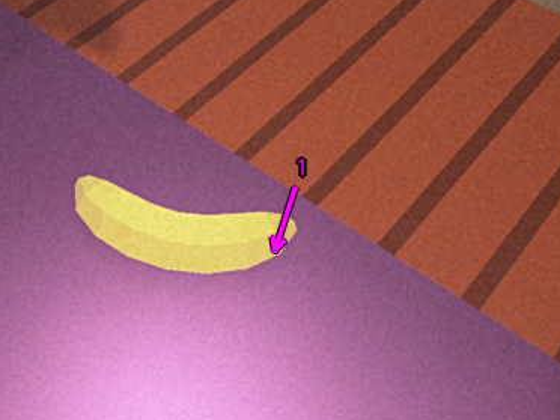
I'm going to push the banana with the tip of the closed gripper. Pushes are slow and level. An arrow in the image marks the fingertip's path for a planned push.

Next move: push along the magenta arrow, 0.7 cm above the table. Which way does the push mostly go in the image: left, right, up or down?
down

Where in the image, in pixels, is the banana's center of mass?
(175, 230)

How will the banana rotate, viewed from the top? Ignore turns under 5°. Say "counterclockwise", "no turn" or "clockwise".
clockwise
